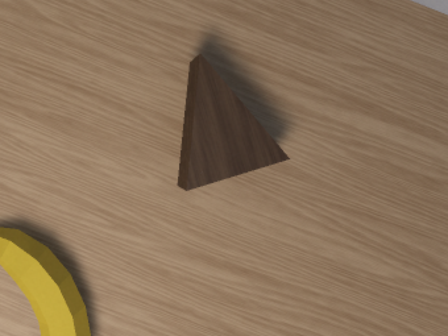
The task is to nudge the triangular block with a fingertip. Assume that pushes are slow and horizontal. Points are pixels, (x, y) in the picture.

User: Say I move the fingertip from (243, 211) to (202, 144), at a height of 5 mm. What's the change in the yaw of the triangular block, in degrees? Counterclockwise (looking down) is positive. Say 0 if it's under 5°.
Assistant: -26
